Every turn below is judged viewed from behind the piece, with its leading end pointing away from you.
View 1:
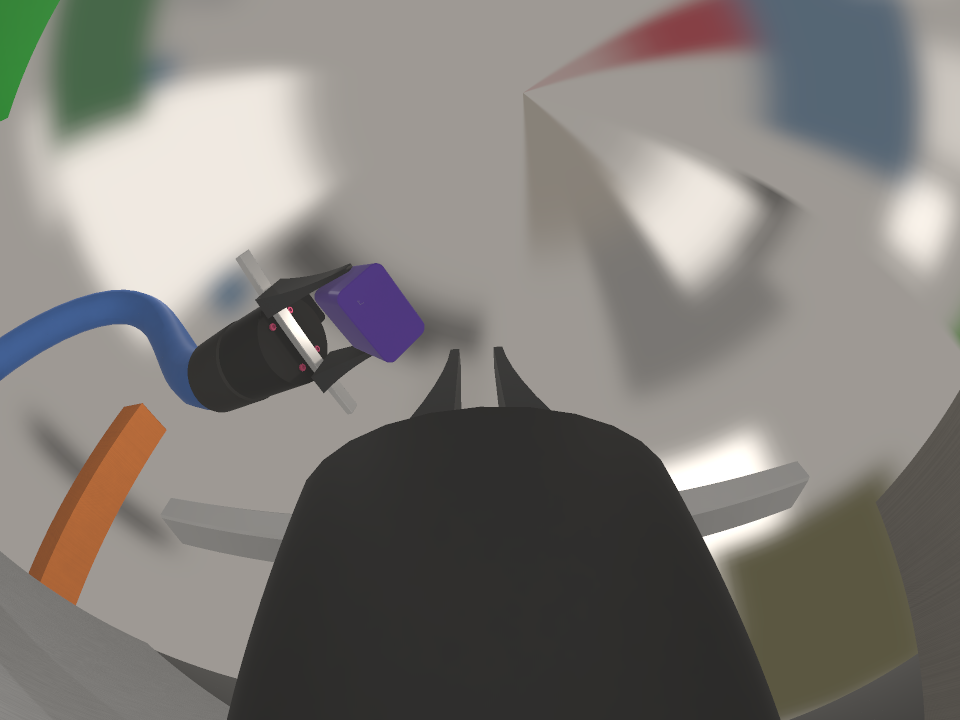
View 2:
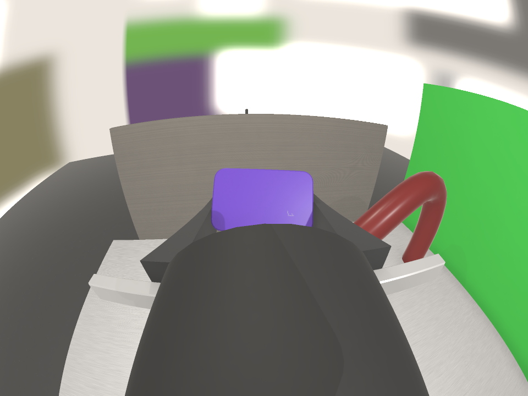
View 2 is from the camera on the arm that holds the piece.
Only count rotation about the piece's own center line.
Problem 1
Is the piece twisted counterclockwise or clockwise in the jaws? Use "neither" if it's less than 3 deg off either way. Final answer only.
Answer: Clockwise
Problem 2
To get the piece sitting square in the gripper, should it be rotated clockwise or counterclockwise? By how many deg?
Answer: Counterclockwise, 6 deg
